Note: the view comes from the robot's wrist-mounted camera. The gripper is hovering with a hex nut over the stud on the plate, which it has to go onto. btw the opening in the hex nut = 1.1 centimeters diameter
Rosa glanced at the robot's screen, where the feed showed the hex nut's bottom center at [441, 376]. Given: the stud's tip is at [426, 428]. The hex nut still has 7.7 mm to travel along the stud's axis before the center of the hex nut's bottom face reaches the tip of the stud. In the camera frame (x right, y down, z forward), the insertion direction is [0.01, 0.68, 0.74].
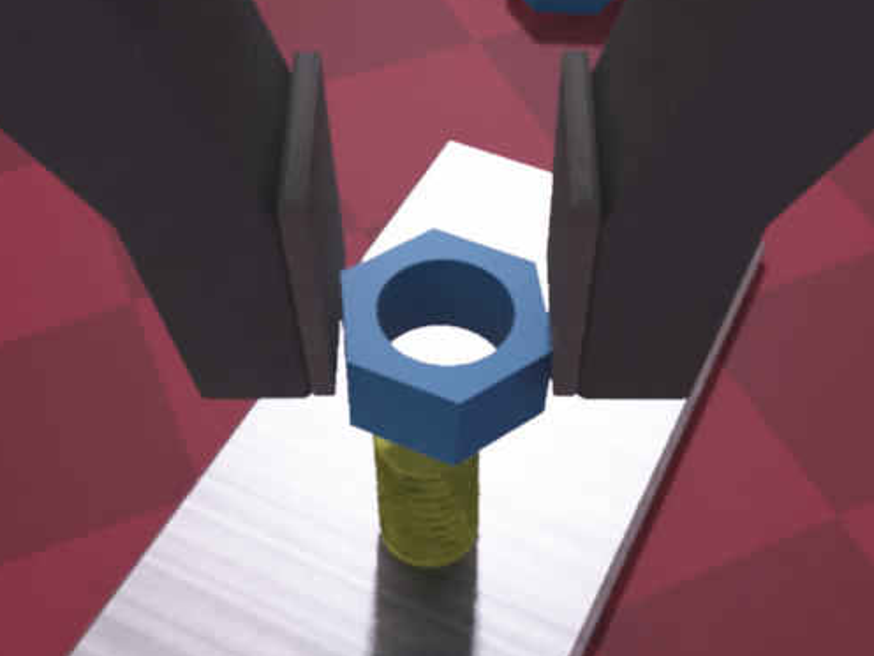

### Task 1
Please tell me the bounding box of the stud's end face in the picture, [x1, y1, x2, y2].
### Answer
[372, 385, 480, 473]
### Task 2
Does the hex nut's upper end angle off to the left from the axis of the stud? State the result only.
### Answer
no
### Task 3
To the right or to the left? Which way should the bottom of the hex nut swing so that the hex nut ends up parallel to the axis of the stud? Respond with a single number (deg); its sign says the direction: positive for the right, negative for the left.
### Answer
3
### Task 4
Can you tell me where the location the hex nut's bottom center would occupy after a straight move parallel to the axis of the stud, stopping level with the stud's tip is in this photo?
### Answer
[442, 430]
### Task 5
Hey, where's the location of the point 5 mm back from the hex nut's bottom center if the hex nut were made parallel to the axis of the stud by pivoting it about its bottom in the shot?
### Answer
[441, 338]
